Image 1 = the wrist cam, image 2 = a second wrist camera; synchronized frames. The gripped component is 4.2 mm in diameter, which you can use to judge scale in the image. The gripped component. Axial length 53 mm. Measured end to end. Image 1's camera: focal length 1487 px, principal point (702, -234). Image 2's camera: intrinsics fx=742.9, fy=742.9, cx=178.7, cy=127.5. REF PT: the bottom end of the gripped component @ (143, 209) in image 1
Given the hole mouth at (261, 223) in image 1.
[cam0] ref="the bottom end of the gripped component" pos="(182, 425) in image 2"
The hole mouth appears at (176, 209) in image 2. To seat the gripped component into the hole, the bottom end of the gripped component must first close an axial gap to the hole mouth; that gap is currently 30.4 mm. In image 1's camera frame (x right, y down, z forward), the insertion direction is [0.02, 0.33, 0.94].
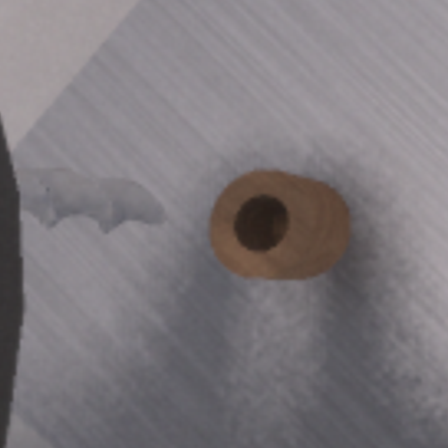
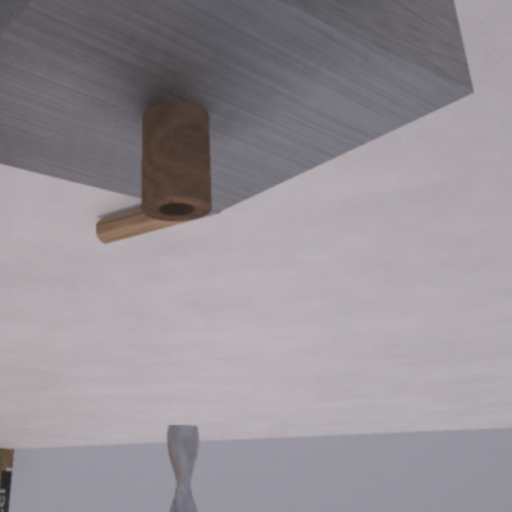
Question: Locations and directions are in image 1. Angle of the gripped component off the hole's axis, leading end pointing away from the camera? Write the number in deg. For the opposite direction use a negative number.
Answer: 0.2
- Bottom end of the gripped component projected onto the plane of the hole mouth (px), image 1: (255, 224)
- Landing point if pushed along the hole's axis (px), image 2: (180, 209)
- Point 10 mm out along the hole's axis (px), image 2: (177, 274)
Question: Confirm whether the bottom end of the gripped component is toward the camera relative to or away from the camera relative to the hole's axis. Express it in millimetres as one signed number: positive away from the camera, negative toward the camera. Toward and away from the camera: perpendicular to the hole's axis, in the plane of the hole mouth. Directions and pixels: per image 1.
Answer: 0.6
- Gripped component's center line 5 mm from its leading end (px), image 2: (183, 467)
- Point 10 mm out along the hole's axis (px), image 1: (230, 218)
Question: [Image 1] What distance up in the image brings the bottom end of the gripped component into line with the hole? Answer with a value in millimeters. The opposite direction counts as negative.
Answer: 0.2
